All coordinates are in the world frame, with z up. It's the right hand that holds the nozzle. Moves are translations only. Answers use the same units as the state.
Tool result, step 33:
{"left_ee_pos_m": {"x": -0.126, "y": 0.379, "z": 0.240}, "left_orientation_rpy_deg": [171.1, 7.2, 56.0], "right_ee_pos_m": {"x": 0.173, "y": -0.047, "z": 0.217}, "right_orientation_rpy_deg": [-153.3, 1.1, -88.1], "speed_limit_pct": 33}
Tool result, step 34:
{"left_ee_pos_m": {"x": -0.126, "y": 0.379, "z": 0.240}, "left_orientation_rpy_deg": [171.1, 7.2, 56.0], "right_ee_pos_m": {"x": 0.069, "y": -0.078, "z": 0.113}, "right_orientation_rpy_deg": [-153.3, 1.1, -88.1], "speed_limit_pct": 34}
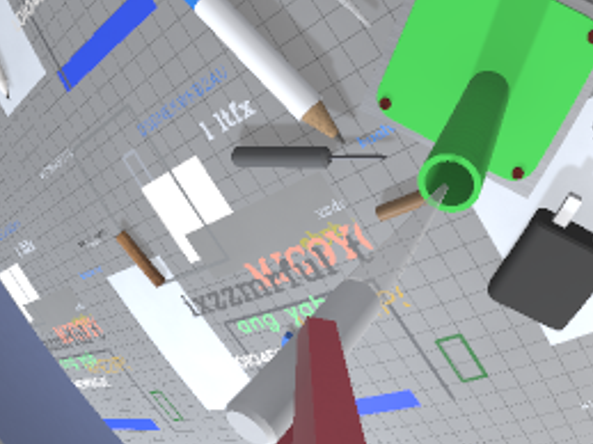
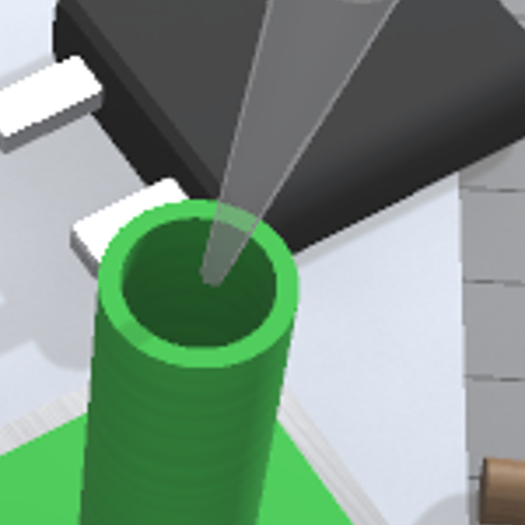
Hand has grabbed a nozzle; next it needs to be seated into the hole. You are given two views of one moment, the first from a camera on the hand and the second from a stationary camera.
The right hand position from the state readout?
{"x": 0.069, "y": -0.078, "z": 0.113}
